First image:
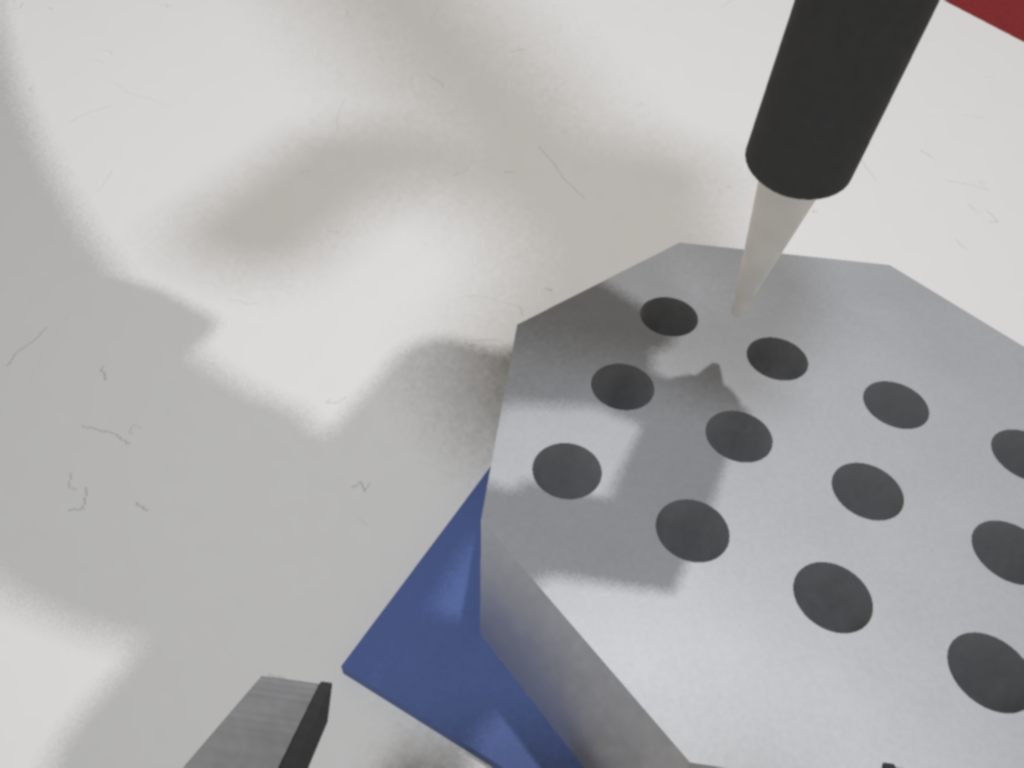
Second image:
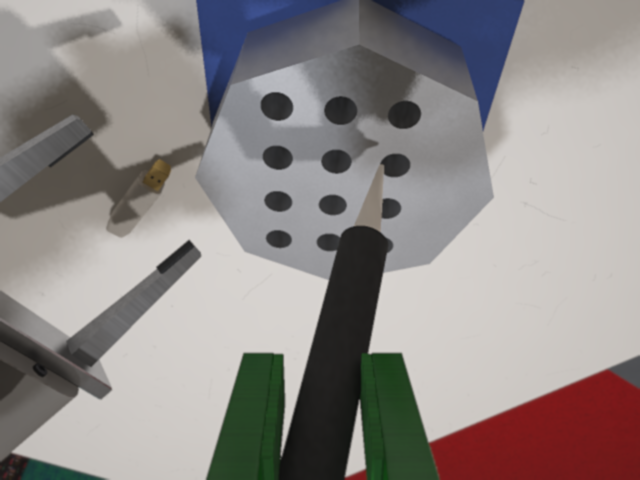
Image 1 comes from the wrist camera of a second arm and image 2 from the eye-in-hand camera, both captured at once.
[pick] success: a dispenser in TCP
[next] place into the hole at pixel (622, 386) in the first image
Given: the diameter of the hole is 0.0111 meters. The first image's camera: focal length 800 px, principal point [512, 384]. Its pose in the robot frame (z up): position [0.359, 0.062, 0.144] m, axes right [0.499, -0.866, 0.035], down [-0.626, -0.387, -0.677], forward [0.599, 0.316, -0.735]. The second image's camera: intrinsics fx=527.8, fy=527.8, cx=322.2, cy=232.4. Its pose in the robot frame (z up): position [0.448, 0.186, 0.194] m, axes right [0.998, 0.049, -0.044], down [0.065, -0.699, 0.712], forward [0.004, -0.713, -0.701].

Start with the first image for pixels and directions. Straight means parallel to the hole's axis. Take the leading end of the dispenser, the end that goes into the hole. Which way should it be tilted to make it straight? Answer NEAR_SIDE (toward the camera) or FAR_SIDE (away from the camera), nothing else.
NEAR_SIDE
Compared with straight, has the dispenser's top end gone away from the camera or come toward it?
Toward
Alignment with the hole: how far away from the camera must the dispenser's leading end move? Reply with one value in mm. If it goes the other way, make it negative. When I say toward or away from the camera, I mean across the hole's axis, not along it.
-11.9
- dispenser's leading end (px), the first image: [736, 313]
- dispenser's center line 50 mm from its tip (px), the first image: [841, 55]
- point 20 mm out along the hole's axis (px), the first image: [640, 300]
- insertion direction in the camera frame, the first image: [-0.03, 0.68, 0.74]
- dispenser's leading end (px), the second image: [381, 166]
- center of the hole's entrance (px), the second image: [340, 110]
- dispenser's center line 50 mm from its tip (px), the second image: [354, 286]
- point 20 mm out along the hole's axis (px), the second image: [339, 146]
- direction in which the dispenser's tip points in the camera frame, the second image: [0.22, -0.74, 0.64]
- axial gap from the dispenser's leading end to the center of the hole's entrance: 12.0 mm
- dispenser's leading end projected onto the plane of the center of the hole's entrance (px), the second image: [380, 145]
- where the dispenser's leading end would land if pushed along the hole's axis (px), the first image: [720, 362]
